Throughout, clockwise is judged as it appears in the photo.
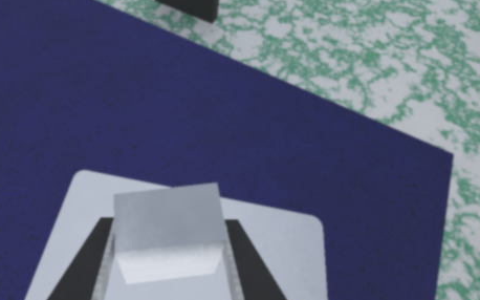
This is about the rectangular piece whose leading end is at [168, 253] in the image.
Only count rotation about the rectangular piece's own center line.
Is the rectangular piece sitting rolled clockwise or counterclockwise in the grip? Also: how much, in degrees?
Counterclockwise, 7°

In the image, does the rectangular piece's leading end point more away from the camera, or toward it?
Away

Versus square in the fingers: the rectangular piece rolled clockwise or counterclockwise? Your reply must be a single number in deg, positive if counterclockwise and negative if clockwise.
+7
